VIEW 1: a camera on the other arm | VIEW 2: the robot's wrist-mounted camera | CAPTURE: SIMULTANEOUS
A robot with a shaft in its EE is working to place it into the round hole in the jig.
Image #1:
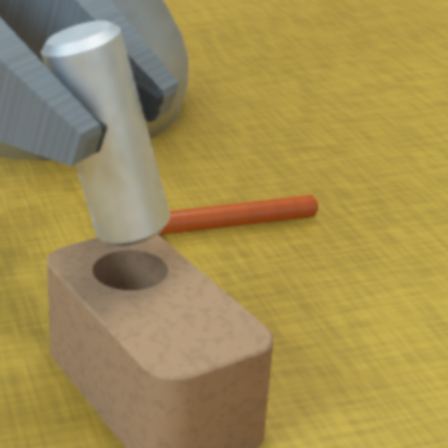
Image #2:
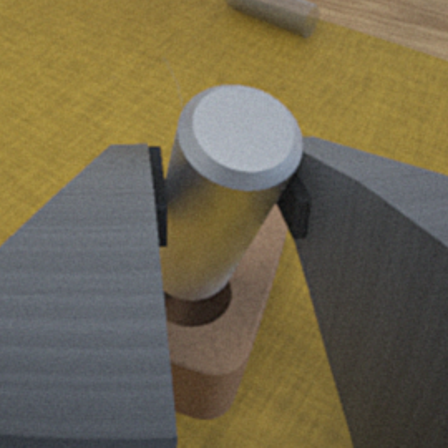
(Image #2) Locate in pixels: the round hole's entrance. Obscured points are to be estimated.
[191, 292]
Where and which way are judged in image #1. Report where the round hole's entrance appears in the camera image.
[130, 269]
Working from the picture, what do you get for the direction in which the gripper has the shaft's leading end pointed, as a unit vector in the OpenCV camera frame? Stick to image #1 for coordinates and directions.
[0.28, 0.86, 0.41]
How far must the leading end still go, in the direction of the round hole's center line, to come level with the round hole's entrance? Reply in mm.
9.4 mm
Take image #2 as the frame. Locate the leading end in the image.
[188, 262]
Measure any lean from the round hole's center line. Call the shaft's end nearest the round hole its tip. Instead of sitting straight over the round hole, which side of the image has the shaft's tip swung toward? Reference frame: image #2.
Left
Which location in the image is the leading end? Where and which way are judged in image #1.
[135, 230]
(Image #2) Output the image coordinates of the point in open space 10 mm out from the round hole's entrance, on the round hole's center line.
[193, 263]
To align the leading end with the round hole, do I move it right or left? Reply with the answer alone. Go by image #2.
Right
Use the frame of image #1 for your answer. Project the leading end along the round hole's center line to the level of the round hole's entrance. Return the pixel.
[134, 269]
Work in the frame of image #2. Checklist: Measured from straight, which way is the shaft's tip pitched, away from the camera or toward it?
The tip is pitched 14° away from the camera.
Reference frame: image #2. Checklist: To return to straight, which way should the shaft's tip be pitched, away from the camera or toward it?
The tip should be pitched 14° toward the camera.
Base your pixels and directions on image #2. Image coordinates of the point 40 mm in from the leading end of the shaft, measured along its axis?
[237, 143]
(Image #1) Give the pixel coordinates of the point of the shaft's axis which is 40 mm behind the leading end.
[83, 50]
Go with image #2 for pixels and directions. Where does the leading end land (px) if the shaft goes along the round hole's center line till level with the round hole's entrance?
[186, 290]
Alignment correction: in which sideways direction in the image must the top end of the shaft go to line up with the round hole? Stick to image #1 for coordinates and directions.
Right
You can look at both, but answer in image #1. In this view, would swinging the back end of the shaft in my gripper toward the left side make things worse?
Yes
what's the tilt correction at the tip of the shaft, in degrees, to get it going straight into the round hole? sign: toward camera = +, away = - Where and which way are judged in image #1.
-4°
